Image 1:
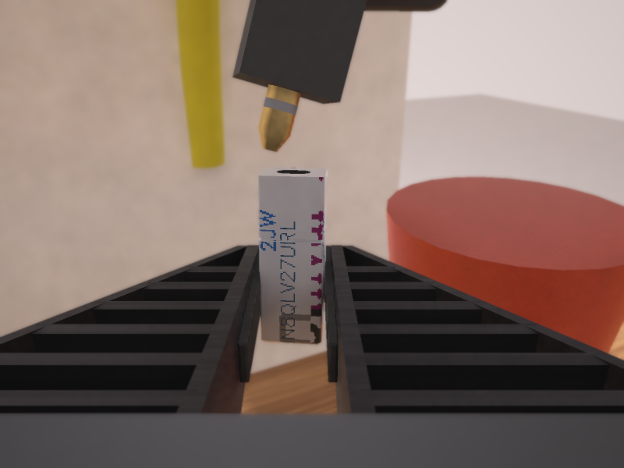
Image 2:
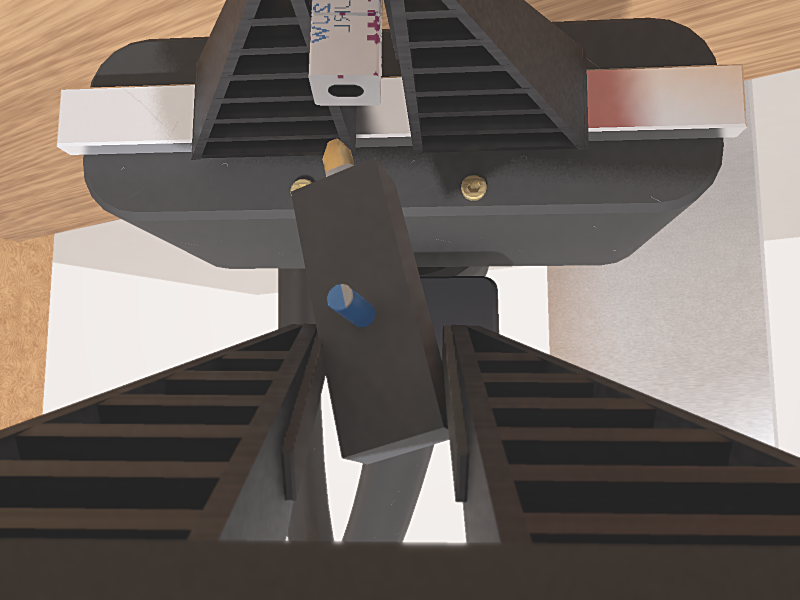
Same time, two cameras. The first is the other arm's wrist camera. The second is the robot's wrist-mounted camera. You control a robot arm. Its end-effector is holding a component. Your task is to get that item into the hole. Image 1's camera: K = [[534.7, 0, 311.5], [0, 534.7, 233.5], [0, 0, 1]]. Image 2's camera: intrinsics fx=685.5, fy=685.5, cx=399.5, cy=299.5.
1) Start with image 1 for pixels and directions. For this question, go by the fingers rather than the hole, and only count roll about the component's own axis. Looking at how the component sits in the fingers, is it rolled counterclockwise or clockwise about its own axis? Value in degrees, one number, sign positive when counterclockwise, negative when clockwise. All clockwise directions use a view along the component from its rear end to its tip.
20
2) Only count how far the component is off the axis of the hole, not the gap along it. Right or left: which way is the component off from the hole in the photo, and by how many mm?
Left, 3.0 mm
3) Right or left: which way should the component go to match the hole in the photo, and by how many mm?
Right, 3.0 mm
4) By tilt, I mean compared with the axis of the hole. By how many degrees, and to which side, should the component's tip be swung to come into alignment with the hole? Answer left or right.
14 degrees, right
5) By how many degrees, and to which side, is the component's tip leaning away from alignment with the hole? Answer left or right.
14 degrees, left
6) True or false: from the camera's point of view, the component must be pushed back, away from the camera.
True
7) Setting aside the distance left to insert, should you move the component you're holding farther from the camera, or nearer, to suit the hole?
Farther
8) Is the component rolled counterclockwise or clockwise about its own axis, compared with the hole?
counterclockwise
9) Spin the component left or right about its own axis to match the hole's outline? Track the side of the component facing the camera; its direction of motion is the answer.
left
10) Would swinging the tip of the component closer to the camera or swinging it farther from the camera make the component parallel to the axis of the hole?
farther
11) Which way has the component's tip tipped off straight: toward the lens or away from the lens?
Toward the lens, by 7°.
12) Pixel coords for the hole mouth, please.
(293, 171)
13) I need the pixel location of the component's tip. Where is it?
(269, 150)
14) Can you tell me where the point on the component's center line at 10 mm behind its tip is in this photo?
(290, 67)
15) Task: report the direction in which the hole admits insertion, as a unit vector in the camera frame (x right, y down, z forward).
[-0.01, 0.96, 0.28]
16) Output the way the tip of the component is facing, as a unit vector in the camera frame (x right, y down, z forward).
[-0.25, 0.96, 0.14]
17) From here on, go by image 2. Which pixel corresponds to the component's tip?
(333, 142)
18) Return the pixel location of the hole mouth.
(345, 90)
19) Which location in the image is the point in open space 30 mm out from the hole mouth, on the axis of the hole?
(338, 320)
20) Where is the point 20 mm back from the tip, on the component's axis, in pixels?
(363, 271)
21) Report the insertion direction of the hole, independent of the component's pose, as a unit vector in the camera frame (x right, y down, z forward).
[0.01, -0.97, 0.25]
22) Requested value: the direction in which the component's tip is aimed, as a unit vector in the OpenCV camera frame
[-0.22, -0.90, 0.39]
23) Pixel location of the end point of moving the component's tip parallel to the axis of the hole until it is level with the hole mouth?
(334, 117)
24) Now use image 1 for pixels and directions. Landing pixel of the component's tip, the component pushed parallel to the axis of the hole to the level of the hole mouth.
(270, 180)
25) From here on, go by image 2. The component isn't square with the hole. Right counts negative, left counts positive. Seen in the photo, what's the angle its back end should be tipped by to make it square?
12°
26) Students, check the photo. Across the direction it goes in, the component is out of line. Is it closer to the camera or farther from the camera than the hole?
Farther
